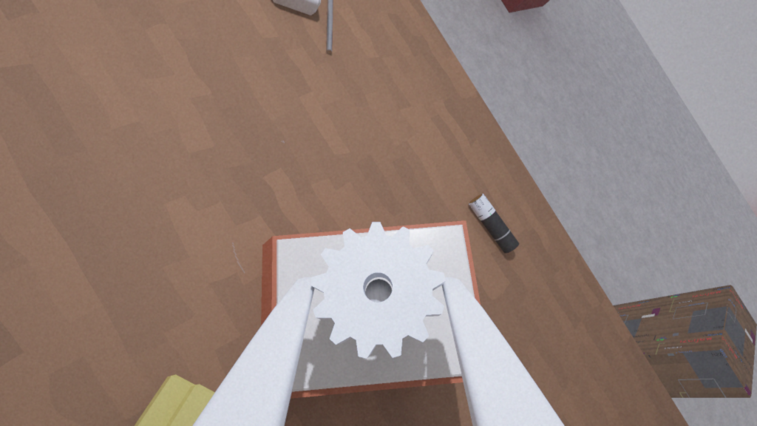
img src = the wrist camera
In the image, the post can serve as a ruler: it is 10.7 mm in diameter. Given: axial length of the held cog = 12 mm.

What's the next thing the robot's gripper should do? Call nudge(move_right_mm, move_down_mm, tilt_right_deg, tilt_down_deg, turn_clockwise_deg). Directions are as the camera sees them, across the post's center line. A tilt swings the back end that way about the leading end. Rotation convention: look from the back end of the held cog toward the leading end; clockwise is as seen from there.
nudge(0.0, 0.0, 2, -3, 0)
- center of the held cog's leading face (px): [379, 291]
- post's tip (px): [378, 292]
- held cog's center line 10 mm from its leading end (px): [378, 287]
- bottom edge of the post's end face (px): [378, 305]
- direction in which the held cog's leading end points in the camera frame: [0.04, 0.31, 0.95]
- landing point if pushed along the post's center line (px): [379, 292]
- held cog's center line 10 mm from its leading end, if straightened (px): [379, 286]
